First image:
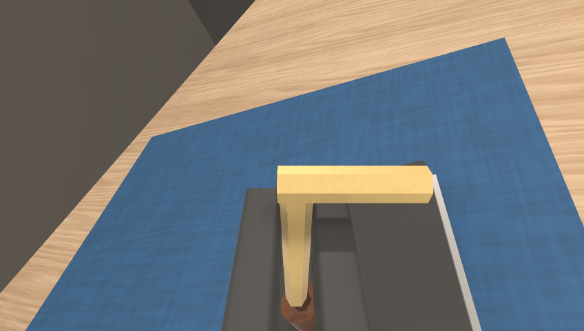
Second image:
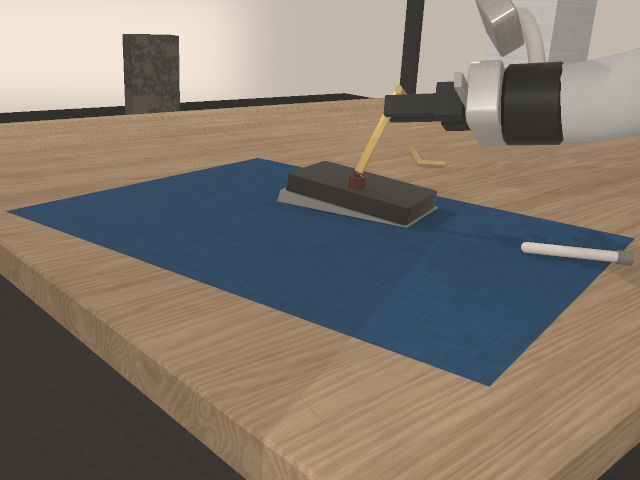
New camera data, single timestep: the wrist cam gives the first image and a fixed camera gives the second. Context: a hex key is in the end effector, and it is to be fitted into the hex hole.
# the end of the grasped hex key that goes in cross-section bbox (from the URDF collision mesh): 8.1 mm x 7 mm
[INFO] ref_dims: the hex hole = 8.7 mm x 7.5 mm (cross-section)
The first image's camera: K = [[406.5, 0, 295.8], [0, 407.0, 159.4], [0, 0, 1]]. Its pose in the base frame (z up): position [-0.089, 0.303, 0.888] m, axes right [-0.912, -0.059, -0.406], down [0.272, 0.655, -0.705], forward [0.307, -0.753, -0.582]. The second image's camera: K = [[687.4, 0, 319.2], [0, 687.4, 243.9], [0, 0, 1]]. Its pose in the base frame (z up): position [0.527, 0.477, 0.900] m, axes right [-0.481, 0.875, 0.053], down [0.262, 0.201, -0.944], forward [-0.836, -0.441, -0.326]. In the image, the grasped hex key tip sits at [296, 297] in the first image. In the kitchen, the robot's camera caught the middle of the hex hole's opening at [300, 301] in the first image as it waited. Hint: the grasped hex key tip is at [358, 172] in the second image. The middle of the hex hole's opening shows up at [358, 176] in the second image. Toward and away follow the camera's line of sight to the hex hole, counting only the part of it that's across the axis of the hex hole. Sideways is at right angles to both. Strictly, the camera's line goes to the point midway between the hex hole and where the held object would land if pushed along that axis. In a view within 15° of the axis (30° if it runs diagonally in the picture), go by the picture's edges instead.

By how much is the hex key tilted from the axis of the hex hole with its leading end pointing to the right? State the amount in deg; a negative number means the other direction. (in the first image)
-12
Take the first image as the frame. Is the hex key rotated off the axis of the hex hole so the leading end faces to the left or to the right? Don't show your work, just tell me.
left
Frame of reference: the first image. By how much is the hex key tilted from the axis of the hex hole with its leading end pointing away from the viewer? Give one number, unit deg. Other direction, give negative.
23
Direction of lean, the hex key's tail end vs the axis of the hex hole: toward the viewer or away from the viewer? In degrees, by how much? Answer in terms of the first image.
toward, 23°
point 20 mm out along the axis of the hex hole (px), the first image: [277, 277]
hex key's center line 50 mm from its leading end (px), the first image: [296, 243]
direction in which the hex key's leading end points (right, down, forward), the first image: [0.00, 0.58, 0.82]
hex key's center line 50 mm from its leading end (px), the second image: [383, 122]
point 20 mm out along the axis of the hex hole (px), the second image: [361, 154]
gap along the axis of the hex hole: 3.5 mm
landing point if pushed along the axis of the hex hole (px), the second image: [357, 176]
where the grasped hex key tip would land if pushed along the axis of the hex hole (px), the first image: [300, 301]
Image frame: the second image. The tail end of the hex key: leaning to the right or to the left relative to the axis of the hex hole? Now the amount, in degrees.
right, 18°
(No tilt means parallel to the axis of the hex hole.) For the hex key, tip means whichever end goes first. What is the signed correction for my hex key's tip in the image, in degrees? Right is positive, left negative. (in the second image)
18°
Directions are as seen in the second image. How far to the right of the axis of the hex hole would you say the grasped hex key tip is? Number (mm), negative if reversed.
-0.1
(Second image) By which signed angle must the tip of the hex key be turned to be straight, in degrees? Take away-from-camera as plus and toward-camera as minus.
+19°
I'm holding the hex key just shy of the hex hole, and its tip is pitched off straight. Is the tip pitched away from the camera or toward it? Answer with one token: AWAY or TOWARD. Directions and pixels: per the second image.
TOWARD
